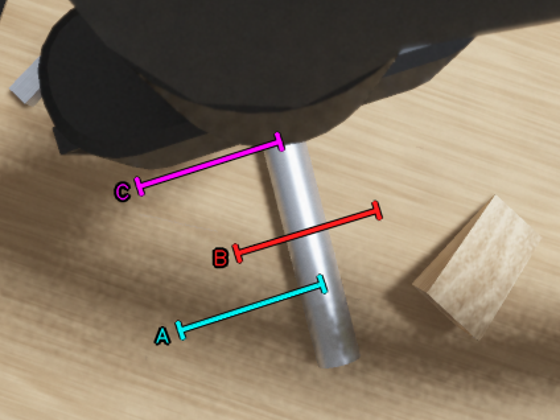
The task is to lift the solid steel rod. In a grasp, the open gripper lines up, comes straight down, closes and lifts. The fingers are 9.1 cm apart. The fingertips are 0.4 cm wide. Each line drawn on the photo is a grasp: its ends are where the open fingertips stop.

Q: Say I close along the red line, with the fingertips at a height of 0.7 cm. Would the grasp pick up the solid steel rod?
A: Yes
